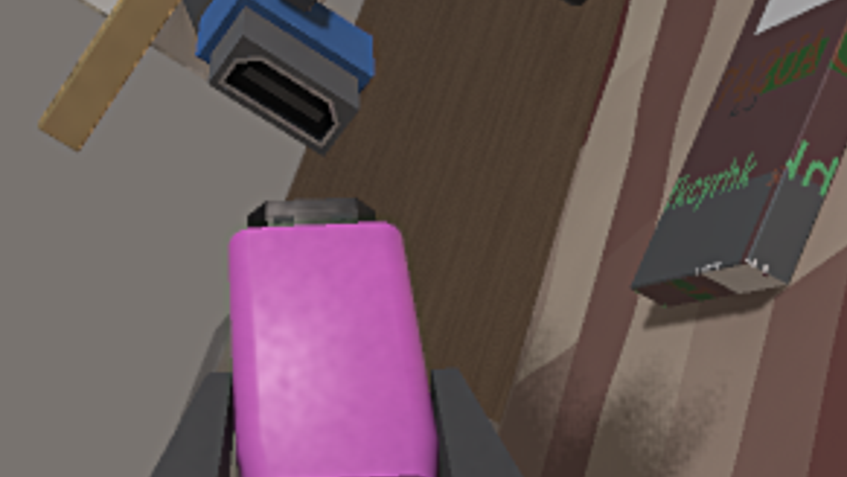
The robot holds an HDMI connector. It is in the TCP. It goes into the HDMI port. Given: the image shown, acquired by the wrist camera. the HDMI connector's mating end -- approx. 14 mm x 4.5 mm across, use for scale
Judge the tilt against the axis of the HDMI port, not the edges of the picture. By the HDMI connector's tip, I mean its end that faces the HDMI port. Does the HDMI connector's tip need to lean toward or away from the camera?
It needs to lean away from the camera.

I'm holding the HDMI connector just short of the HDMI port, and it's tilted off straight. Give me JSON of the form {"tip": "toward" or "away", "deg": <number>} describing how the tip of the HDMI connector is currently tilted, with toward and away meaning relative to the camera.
{"tip": "toward", "deg": 5}

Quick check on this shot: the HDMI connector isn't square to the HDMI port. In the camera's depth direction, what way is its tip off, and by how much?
Toward the camera, 5°

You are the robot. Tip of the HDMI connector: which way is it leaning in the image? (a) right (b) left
b

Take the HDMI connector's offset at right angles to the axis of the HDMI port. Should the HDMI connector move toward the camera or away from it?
toward

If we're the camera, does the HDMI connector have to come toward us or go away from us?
toward us

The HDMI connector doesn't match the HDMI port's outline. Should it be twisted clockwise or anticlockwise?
clockwise

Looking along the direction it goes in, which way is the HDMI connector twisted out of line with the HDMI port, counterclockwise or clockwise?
It's twisted 36° counterclockwise out of line.

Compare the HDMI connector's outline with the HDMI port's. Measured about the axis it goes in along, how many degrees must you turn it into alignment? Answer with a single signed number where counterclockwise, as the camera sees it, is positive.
-36 degrees

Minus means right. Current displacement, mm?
-3 mm
